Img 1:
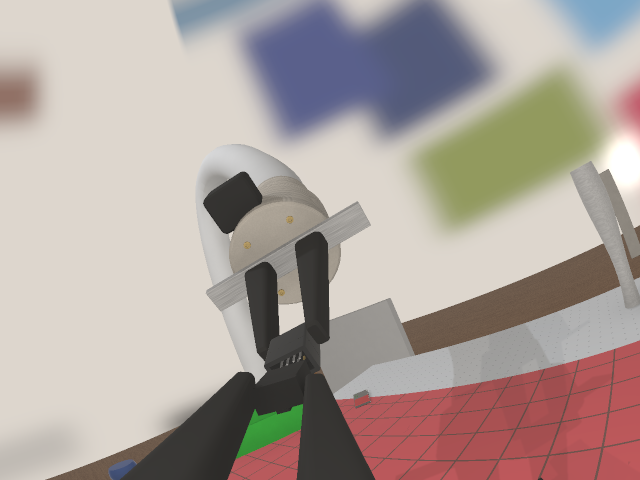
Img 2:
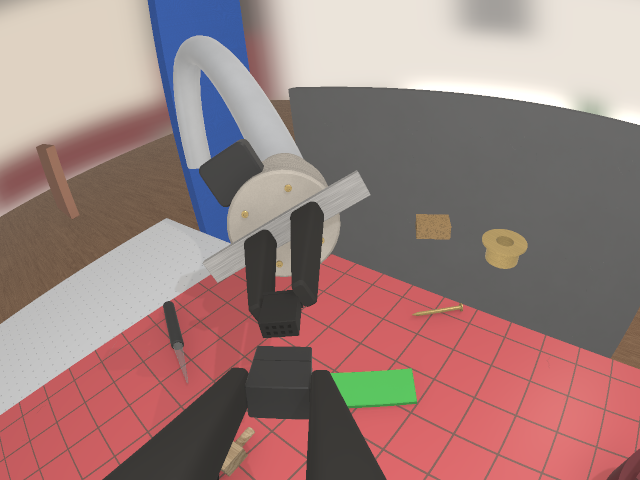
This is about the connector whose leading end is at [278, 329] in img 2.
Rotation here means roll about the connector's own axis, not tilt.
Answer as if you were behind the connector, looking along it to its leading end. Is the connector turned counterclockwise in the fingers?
yes

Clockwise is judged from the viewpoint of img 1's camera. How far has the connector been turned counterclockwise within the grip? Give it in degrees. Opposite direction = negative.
21

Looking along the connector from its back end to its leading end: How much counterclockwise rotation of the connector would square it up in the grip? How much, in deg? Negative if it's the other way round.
-21

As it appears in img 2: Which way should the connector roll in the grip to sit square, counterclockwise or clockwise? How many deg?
21° counterclockwise
